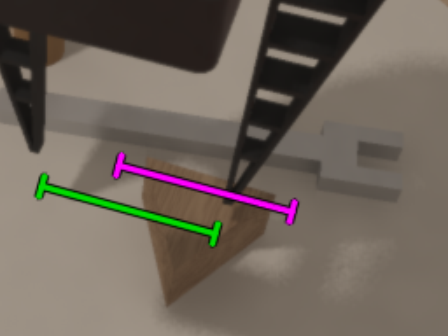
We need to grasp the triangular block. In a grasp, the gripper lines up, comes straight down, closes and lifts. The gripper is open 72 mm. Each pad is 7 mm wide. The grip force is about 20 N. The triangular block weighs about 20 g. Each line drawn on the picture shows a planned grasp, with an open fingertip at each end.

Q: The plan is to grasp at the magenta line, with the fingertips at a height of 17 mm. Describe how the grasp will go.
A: It's held firmly, and lifts cleanly.
